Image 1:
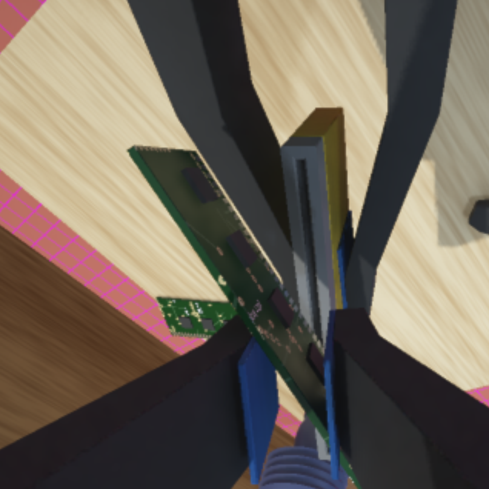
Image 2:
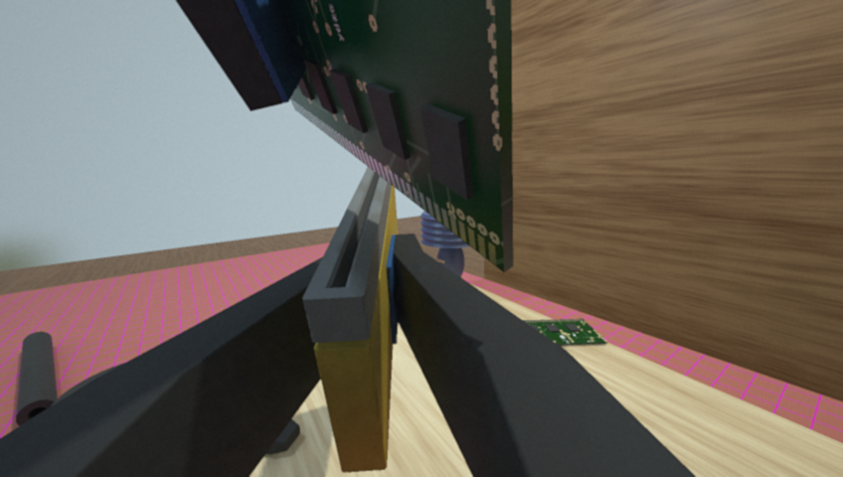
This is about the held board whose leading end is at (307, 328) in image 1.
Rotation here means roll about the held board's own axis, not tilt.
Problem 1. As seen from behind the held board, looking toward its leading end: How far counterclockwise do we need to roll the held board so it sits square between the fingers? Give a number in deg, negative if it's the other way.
-27.9
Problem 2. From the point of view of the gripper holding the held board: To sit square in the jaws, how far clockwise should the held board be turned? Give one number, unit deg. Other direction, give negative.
27.9
